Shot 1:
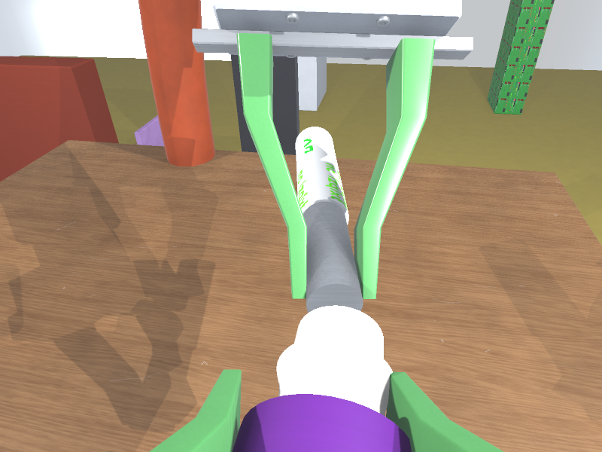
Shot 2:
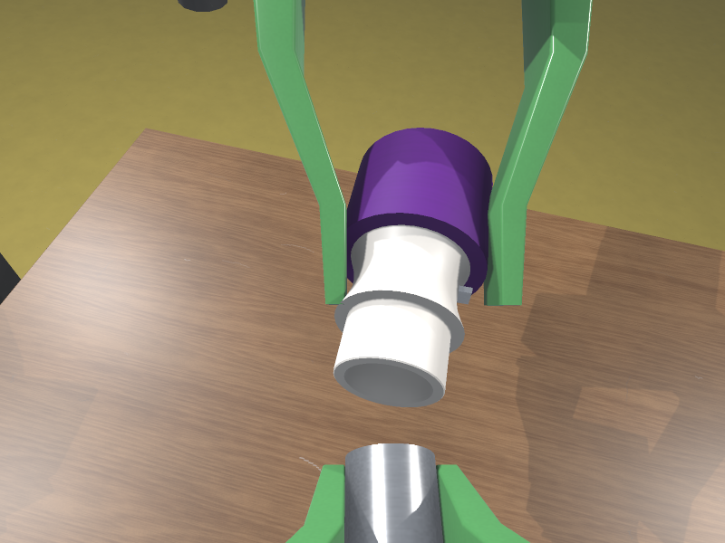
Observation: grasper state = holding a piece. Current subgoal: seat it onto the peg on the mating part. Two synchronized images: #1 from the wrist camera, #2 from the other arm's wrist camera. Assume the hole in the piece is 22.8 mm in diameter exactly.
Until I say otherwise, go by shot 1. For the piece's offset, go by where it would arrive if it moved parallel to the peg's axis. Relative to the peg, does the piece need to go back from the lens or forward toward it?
Back from the lens, 2.6 mm.
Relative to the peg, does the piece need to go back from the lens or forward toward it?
Back from the lens, 2.6 mm.
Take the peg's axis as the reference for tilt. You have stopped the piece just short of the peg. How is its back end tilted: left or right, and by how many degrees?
Left, 11°
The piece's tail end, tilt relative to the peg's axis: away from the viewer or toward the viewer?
toward
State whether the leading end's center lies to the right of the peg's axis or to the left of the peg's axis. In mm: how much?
0.4 mm right
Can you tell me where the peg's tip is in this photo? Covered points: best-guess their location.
[334, 304]
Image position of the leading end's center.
[339, 337]
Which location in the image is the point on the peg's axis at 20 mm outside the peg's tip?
[340, 348]
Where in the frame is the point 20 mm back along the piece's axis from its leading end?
[333, 388]
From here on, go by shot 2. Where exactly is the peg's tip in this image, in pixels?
[389, 458]
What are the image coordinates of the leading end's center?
[388, 384]
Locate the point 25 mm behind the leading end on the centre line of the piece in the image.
[402, 302]
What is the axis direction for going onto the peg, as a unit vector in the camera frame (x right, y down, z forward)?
[0.01, 0.79, -0.61]
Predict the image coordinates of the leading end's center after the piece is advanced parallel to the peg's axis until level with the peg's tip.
[391, 454]
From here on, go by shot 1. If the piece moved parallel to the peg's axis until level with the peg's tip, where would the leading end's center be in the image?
[335, 299]
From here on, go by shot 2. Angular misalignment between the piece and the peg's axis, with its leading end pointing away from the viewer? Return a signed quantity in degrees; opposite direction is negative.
1
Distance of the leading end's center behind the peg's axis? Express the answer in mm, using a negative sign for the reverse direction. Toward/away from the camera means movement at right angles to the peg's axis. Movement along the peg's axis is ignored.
-2.6
